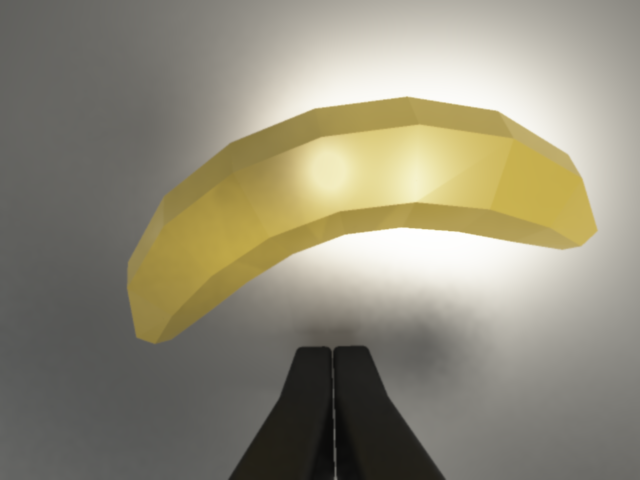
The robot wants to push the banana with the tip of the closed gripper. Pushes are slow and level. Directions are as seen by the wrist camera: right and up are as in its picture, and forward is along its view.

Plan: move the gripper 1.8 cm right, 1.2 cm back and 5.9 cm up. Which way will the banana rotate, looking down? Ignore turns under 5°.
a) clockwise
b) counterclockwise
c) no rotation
b

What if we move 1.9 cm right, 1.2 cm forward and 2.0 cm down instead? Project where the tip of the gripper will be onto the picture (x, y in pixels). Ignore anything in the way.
[393, 435]

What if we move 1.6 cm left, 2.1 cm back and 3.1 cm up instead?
[261, 281]
